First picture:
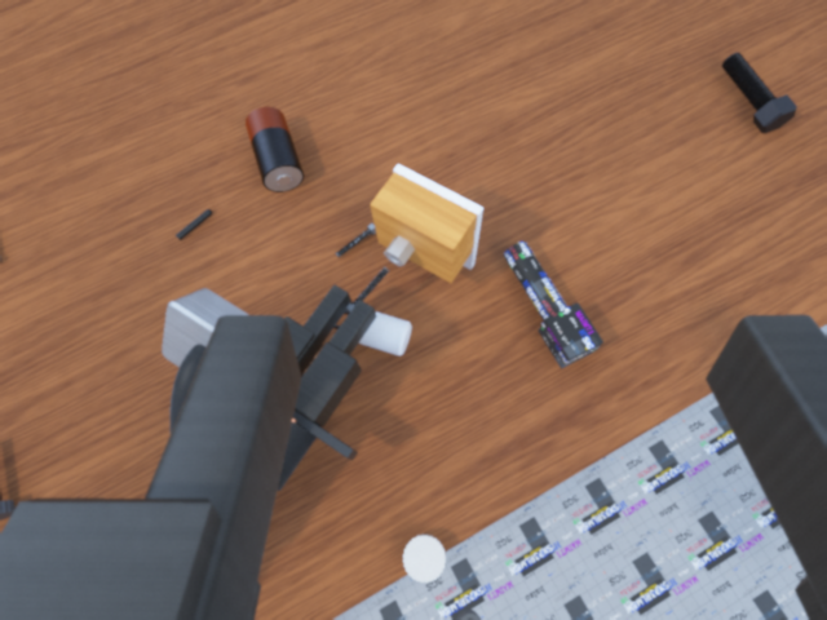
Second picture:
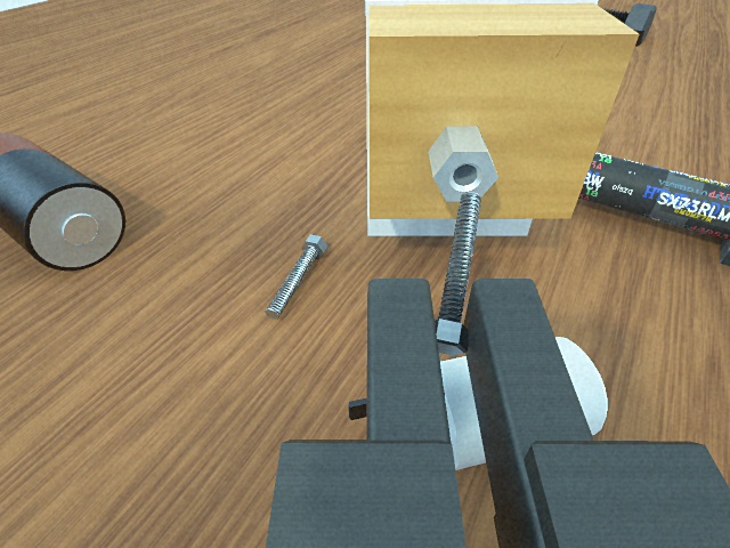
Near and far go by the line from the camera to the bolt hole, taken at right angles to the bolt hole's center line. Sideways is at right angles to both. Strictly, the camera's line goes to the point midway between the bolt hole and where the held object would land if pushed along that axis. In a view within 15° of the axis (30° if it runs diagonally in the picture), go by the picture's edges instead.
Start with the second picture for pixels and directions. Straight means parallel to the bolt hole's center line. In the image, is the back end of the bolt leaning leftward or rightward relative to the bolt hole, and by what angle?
Leftward, 21°

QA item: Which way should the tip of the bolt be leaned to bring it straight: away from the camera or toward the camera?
The tip should be leaned 16° away from the camera.

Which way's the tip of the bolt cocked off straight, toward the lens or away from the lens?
Toward
